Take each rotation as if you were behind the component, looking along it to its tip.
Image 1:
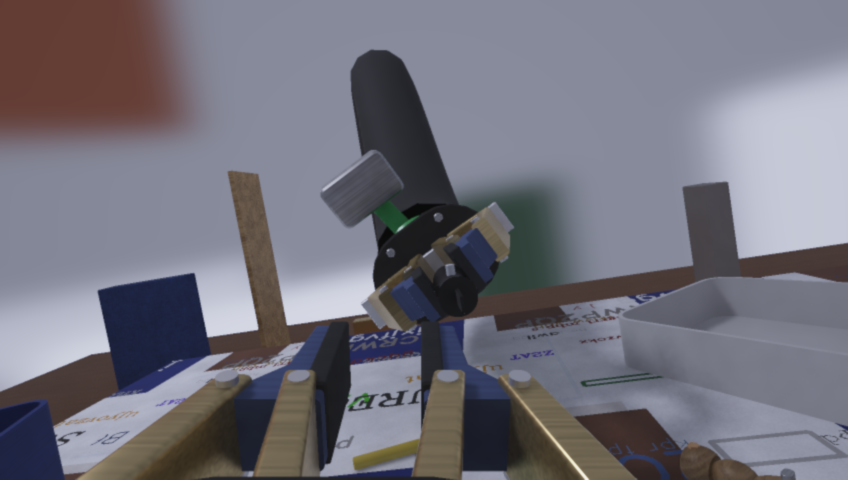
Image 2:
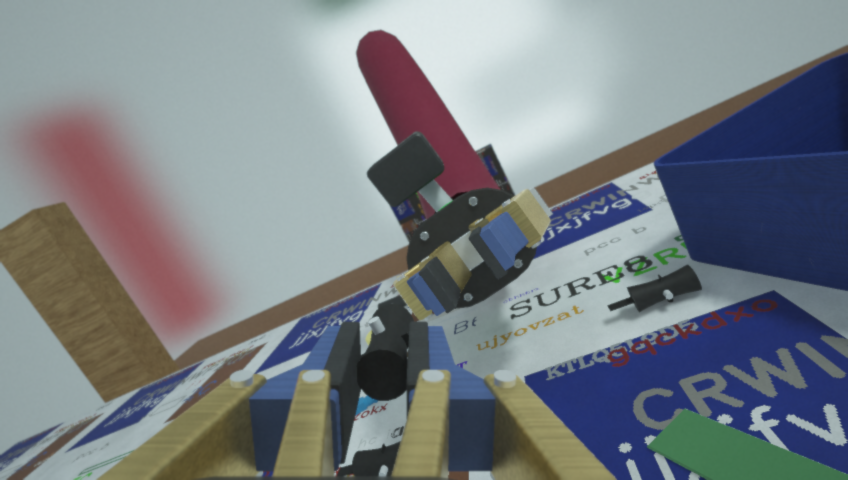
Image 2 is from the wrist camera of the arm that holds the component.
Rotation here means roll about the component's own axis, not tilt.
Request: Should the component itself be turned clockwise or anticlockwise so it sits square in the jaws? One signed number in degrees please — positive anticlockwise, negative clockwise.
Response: -27

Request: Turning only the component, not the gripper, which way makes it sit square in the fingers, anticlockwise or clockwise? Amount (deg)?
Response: 27° clockwise
